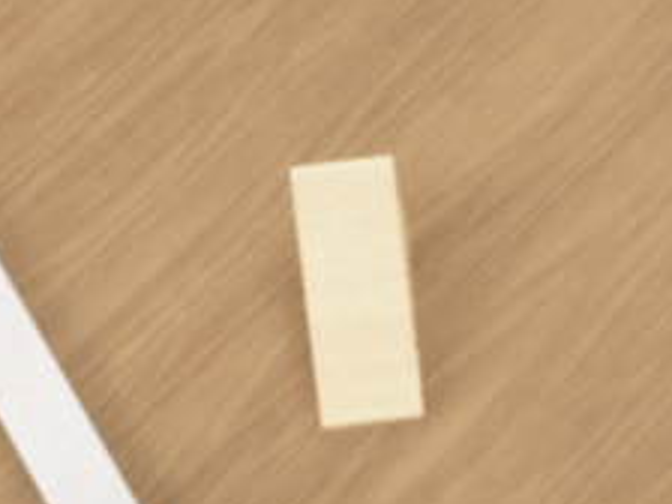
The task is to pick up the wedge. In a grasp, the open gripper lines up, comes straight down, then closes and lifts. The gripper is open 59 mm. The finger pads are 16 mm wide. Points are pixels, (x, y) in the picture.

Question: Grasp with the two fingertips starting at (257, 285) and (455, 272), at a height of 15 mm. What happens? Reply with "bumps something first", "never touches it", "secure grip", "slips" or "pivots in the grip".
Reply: secure grip
